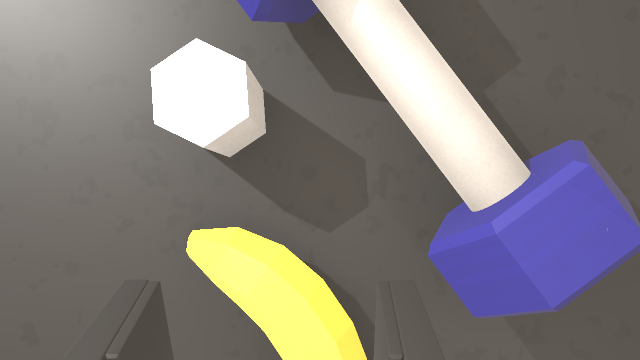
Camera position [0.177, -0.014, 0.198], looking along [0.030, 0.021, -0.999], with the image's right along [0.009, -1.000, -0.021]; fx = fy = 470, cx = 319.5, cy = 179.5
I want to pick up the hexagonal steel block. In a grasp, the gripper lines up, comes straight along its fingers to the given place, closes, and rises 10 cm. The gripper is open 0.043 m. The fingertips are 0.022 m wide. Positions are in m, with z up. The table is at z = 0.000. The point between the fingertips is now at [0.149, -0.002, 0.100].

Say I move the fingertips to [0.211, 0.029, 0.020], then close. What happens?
It's held firmly, and lifts cleanly.

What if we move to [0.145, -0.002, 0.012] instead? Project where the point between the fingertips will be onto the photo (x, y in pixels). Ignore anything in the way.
[298, 274]

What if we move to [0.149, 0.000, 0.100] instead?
[263, 324]

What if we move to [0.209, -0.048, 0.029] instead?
[426, 106]

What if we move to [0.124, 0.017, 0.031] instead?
[242, 343]
